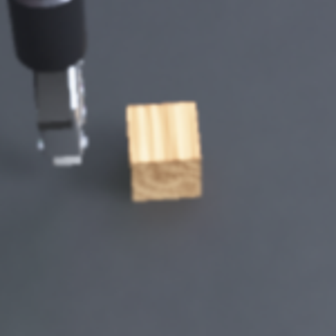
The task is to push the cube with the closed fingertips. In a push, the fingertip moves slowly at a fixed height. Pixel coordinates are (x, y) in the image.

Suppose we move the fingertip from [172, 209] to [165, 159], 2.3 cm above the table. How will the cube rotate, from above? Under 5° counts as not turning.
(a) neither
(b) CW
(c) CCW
a
